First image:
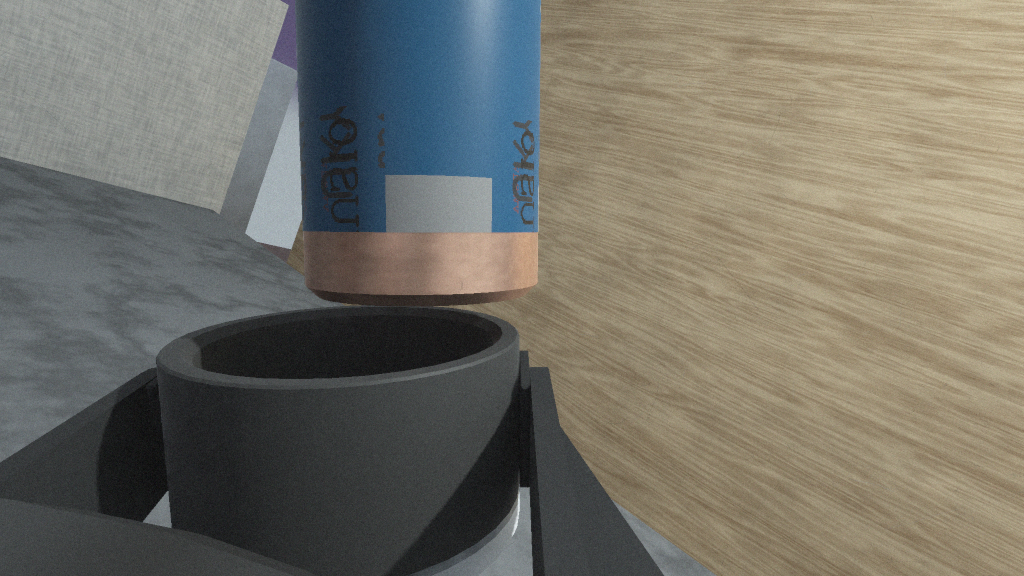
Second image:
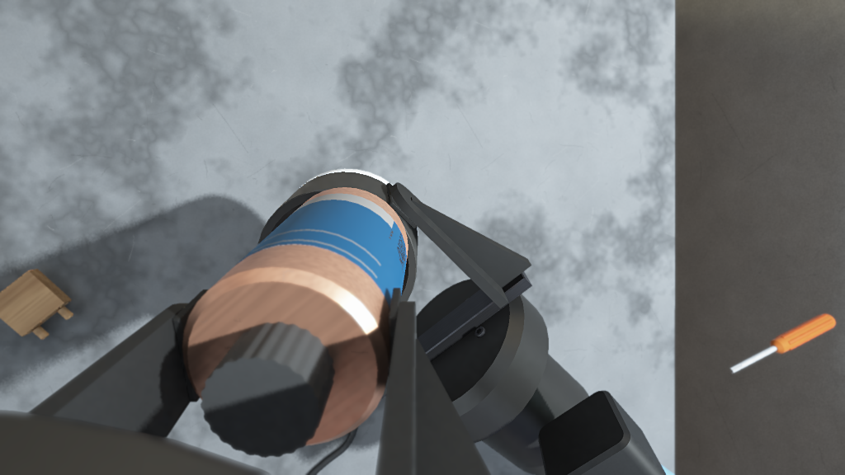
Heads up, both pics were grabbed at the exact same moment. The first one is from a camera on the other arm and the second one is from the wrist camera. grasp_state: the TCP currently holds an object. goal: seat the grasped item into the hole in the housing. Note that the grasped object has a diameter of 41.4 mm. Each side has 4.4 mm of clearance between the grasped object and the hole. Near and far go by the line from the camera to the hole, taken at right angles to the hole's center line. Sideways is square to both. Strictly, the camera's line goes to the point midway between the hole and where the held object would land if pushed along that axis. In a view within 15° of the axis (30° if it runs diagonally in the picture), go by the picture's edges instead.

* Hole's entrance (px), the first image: [352, 333]
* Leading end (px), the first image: [424, 292]
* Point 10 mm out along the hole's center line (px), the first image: [350, 277]
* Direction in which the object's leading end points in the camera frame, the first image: [-0.01, 0.99, 0.11]
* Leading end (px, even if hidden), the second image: [349, 244]
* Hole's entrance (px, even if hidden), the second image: [336, 266]
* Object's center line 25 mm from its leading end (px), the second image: [334, 272]
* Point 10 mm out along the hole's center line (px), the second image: [331, 278]
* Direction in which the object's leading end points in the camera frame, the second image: [0.03, -0.31, 0.95]
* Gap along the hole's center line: 6.7 mm
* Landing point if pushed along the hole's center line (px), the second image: [351, 237]
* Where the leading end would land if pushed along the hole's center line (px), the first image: [425, 328]
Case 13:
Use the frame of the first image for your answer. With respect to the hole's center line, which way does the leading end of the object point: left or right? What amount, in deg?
1° left
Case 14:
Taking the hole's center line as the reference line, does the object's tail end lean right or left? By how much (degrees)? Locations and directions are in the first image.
1° right
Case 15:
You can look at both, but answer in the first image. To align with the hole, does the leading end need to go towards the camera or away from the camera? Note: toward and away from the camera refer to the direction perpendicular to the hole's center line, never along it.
Towards
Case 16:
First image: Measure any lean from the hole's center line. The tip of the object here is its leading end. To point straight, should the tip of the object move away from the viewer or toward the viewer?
away
